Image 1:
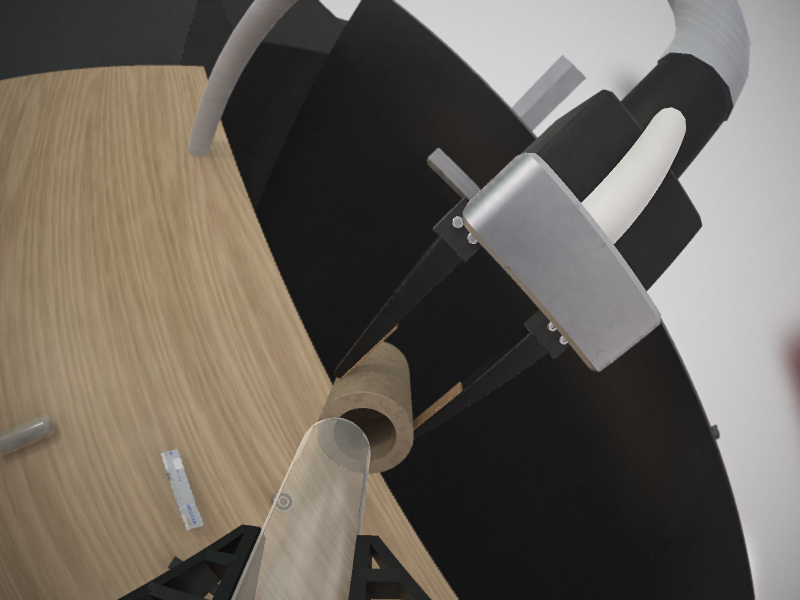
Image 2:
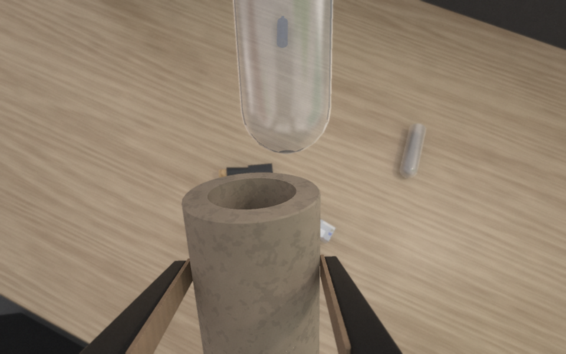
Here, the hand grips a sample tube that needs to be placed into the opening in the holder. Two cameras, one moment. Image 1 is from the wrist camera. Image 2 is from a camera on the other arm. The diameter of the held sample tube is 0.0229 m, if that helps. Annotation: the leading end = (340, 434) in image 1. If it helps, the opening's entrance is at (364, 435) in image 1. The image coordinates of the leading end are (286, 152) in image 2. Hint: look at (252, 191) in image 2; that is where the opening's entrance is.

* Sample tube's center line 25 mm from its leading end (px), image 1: (328, 476)
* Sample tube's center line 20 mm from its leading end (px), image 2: (284, 73)
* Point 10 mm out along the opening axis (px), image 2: (250, 156)
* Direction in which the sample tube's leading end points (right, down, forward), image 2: [0.03, 0.95, 0.30]
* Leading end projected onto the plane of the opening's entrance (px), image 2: (287, 189)
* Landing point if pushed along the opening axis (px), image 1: (344, 420)
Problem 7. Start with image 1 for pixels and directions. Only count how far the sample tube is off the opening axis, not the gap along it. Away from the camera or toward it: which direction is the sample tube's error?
Toward the camera.
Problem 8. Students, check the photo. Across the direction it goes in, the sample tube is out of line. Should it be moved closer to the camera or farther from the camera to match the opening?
Farther
